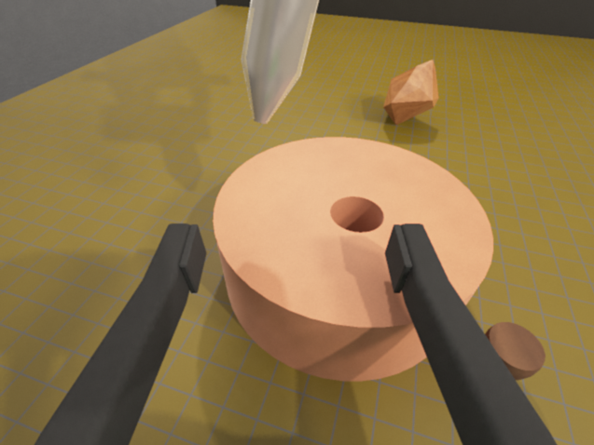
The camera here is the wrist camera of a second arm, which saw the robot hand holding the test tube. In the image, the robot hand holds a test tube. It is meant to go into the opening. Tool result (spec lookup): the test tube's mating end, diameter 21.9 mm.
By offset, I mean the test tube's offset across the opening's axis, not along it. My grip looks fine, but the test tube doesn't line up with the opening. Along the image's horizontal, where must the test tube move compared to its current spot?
To the right of it.

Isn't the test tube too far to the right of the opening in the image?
No

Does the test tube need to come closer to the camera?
Yes.

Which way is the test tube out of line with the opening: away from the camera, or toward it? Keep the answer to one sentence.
It is out of line away from the camera.

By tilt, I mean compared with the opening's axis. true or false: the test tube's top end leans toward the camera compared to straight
false

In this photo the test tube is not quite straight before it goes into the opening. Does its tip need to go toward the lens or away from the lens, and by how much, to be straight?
Away from the lens, 17°

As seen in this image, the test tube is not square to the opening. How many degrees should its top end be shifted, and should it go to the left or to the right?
13 degrees, to the left

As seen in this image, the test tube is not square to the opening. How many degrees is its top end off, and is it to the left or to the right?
13 degrees, to the right

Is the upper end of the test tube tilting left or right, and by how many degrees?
Right, 13 degrees
